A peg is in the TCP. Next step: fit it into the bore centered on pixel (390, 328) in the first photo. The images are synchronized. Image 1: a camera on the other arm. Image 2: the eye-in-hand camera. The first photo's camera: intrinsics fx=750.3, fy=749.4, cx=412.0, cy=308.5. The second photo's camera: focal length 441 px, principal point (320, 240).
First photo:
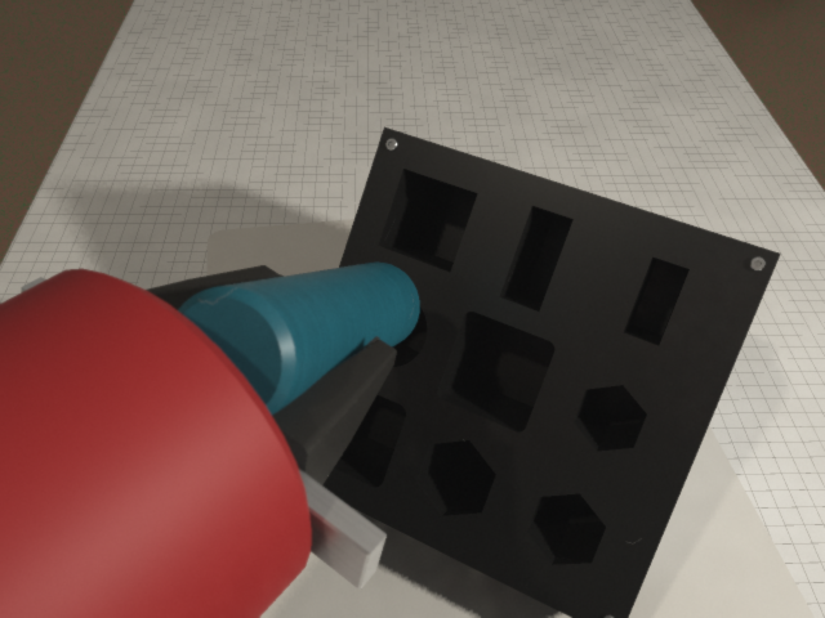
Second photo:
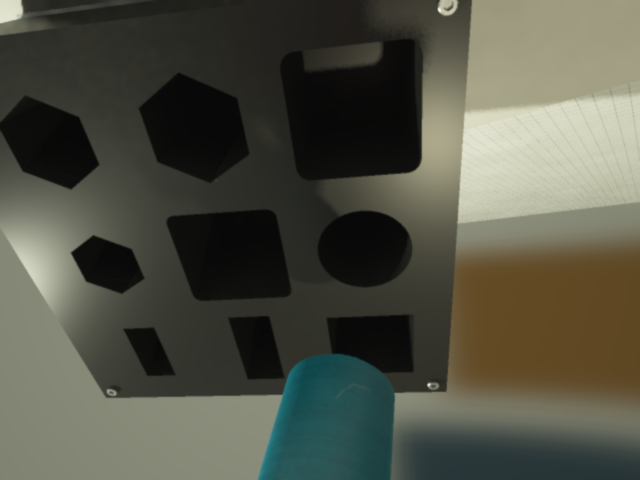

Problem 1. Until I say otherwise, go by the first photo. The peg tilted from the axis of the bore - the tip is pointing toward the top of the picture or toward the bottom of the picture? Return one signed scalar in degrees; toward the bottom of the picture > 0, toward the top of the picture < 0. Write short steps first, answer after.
Tip at (379, 304)
50 mm back along its center line: (326, 323)
If it were straight, that would be at (310, 311)
The difference has a component of 14.3 px toward the bottom of the picture
At about 3.69 px/mm, that's 14.3 / 3.69 = 3.9 mm
Its tail end leans asin(3.9 / 50) = 4° that way, so its tip points toward the top of the picture
Answer: -4
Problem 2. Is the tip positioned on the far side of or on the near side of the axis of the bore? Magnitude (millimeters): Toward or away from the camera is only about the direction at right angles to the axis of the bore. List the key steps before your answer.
The first photo: tip at (379, 304), bore at (390, 328)
The second photo: tip at (341, 386), bore at (364, 251)
Let g be the gap along the axis, d the offset away from the first photo's camera, and s the offset downward in the first photo
s ≈ -9.0 mm
In the first photo it looks 2.1 mm out along the axis: 0.37 g + 0.93 d + 0.04 s = 2.1
In the second photo it looks 36.0 mm out along the axis: 0.58 g - 0.41 d - 0.7 s = 36.0
Solving: g = 41.4 mm, d = -13.8 mm
Answer: near side, 13.8 mm
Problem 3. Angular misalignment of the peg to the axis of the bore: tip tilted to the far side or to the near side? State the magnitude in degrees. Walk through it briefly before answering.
If it were straight, the peg would be seen about 22° from end-on
It's seen about 18° from end-on
Its tail end leans 22 - 18 = 4° to the near side, so its tip points to the far side
Answer: far side, 4 degrees
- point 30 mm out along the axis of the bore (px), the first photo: (359, 333)
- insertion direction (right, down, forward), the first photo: [0.34, -0.04, 0.94]
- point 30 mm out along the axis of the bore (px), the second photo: (366, 316)
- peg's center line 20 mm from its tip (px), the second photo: (328, 456)
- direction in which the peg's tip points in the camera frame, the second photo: [0.18, -0.54, 0.82]
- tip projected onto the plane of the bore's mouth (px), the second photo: (344, 286)
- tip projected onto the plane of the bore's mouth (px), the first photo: (419, 300)
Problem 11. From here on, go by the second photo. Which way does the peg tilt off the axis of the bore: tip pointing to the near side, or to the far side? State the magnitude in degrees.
far side, 1 degree
